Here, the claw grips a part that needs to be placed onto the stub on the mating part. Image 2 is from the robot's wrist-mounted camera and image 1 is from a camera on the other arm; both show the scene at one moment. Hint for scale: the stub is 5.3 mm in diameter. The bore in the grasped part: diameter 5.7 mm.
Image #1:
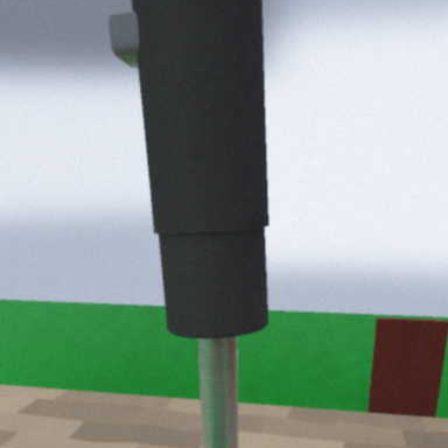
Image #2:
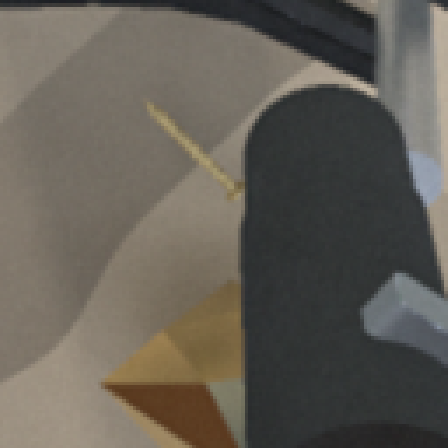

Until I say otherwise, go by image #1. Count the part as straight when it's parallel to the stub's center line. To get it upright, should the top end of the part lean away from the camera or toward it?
toward

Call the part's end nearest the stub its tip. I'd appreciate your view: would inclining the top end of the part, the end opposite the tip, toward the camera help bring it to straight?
Yes

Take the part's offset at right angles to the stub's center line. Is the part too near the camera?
Yes

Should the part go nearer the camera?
No
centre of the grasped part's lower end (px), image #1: [218, 327]
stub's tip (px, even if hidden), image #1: [217, 326]
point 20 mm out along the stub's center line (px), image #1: [214, 164]
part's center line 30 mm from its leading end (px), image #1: [199, 38]
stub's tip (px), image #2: [409, 181]
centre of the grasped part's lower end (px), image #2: [325, 154]
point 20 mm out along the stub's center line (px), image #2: [413, 334]
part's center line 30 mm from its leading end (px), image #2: [357, 407]
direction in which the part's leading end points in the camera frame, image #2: [-0.11, -0.47, 0.87]
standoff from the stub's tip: 0.0021 m
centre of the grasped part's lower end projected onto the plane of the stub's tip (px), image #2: [326, 141]
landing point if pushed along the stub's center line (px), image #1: [218, 343]

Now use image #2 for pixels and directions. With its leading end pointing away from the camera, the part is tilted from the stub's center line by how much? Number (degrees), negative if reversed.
-0.2
